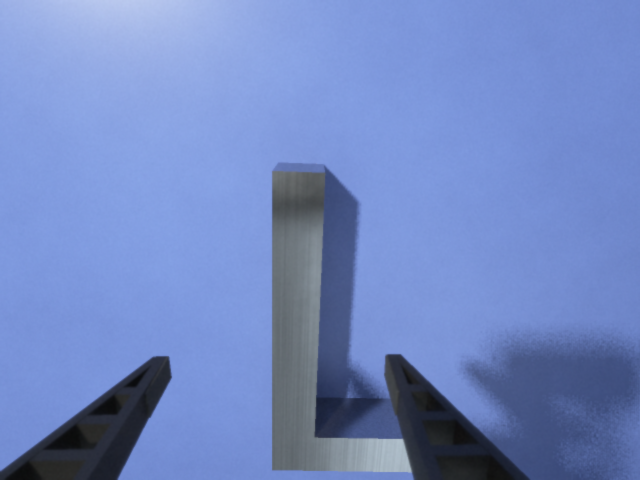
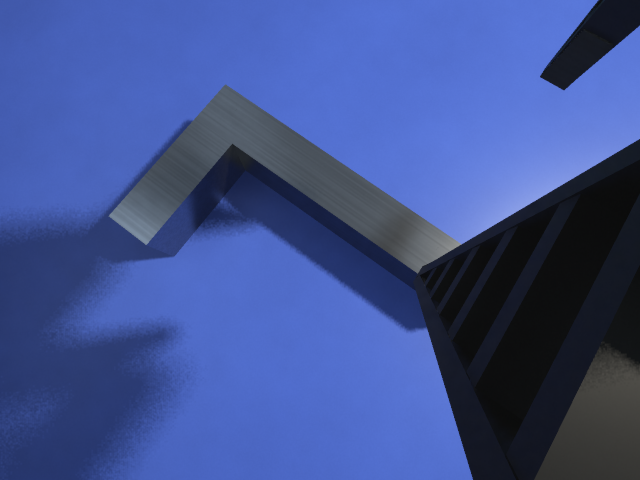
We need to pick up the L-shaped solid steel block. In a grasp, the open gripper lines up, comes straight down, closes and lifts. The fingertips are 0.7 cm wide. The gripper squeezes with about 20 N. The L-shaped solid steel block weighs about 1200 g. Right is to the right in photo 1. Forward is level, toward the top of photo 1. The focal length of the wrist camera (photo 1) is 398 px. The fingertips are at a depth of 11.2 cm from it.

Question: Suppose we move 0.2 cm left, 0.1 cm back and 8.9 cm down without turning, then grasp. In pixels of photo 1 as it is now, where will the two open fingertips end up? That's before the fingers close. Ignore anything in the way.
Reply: [228, 259] and [349, 259]

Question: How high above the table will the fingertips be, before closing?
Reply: 1.4 cm

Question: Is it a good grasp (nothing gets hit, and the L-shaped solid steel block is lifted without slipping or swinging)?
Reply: No.
